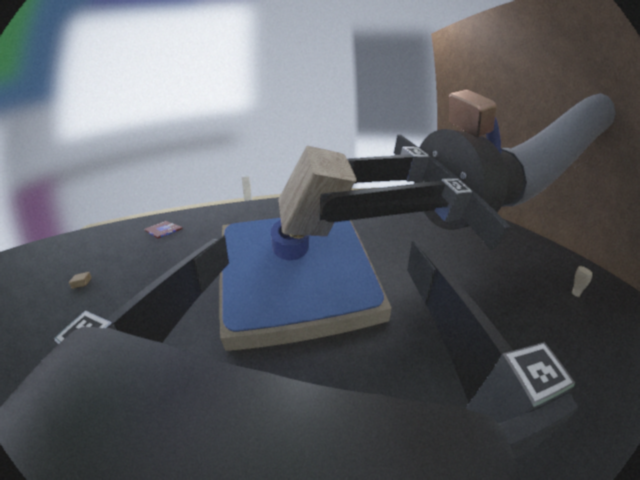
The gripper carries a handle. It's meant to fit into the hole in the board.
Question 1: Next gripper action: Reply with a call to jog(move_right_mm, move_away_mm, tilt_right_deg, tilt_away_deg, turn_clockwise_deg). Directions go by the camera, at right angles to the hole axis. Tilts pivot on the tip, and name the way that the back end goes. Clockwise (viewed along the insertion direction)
jog(-4.2, 2.1, -17, 8, 0)

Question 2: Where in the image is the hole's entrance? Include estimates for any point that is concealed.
(290,230)

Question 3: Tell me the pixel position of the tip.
(295,230)

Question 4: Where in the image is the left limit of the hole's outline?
(278,230)

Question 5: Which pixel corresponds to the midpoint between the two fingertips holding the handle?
(311,191)

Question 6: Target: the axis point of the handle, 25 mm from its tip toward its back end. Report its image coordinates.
(307,207)

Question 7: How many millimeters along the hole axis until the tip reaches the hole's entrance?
2.4 mm

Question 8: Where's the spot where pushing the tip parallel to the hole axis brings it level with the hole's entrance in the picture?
(295,232)

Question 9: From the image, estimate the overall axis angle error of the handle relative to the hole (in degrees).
18
